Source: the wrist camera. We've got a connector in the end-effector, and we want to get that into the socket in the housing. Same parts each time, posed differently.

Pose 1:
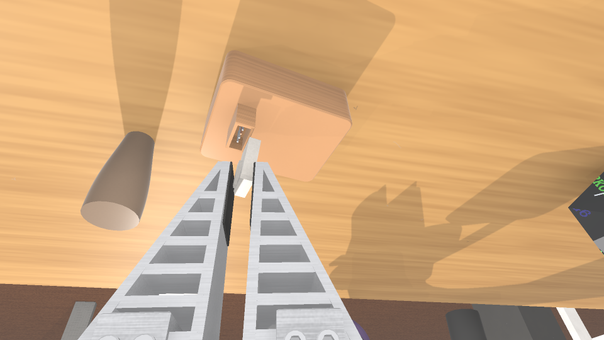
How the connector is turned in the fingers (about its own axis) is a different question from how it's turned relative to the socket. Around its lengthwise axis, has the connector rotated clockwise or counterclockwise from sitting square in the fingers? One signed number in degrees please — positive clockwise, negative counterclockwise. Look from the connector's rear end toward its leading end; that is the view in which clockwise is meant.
17

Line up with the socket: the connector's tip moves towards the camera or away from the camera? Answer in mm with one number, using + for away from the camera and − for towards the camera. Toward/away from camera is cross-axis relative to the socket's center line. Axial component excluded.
-3.0

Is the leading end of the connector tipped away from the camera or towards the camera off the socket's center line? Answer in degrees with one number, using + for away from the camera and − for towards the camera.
-8
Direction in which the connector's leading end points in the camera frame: [0.09, -0.82, 0.57]
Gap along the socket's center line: 1.3 mm

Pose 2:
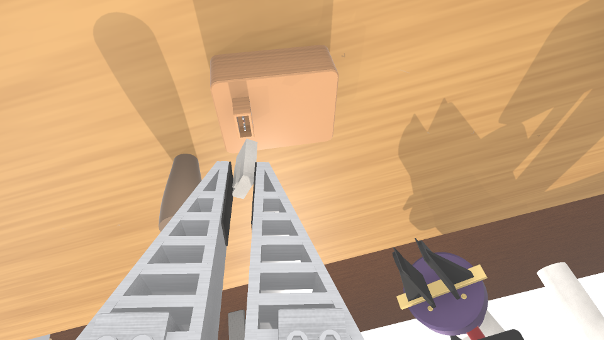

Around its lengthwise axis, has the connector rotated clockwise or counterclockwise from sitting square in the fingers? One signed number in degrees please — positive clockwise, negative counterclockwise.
23

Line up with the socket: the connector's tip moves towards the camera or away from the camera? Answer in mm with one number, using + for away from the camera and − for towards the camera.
4.5

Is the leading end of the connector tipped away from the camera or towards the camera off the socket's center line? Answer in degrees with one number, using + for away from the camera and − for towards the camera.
1
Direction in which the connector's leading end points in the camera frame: [-0.05, -0.75, 0.66]
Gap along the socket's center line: 19.5 mm

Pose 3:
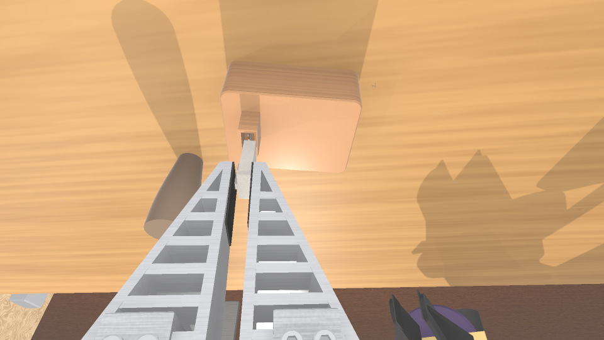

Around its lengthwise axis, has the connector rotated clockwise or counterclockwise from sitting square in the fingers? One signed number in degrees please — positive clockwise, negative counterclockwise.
0

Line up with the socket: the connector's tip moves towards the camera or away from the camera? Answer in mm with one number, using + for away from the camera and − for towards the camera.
-1.1

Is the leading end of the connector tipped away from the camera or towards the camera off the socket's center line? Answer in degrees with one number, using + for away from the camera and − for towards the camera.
5
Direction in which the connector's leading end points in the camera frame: [0.00, -0.70, 0.71]
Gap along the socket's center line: 3.0 mm
